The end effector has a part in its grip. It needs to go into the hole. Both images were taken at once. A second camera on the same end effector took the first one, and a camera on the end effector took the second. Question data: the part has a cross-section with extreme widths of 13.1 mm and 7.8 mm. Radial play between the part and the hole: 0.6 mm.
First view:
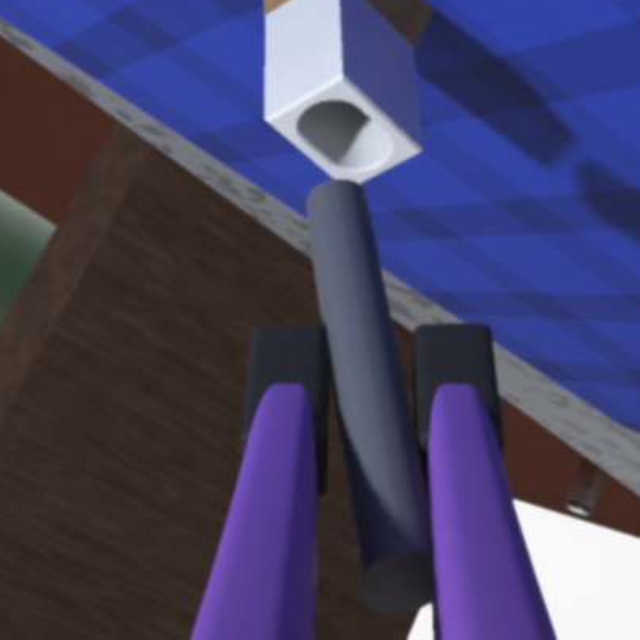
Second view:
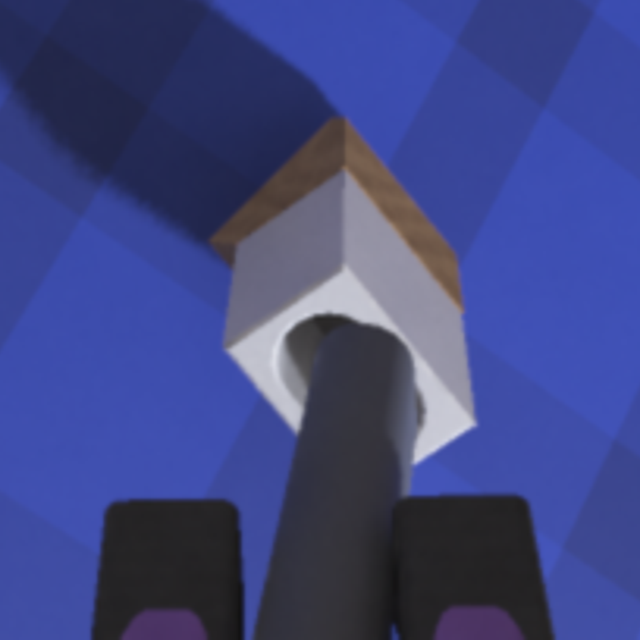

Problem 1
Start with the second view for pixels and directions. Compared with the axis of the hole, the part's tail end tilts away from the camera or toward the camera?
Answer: away
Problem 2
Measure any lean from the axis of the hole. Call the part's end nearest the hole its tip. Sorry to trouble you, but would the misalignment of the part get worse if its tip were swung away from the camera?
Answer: No
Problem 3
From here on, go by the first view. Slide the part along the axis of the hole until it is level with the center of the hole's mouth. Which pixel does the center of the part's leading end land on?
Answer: [335, 159]
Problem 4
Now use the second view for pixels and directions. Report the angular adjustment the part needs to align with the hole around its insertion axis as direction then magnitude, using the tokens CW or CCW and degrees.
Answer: CCW 36
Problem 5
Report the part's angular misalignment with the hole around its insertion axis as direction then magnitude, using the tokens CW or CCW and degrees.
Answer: CW 36
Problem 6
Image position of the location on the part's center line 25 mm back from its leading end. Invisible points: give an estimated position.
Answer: [331, 604]
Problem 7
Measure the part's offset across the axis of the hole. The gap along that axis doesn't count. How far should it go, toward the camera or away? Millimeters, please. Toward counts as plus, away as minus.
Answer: -4 mm
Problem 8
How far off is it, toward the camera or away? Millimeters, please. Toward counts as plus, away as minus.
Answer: +4 mm
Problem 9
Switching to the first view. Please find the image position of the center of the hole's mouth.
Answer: [345, 137]
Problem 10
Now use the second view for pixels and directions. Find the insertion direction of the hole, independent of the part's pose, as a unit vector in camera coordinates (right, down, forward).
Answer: [0.09, -0.23, 0.97]
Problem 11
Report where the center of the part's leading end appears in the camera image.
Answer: [365, 397]
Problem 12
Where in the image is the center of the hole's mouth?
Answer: [348, 387]
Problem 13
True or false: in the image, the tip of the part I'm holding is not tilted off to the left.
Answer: True
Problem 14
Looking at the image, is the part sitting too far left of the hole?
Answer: No
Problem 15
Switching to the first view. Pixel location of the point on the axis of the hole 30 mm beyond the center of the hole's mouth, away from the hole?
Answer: [353, 322]
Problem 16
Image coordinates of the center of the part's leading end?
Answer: [337, 214]
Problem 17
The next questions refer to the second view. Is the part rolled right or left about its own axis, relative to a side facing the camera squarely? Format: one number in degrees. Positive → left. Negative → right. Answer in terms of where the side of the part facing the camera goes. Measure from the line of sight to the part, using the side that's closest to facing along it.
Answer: 10
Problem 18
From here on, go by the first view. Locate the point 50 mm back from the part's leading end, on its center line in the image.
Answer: [399, 566]
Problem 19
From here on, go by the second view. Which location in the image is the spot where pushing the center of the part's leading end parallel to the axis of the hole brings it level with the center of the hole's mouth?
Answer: [364, 339]
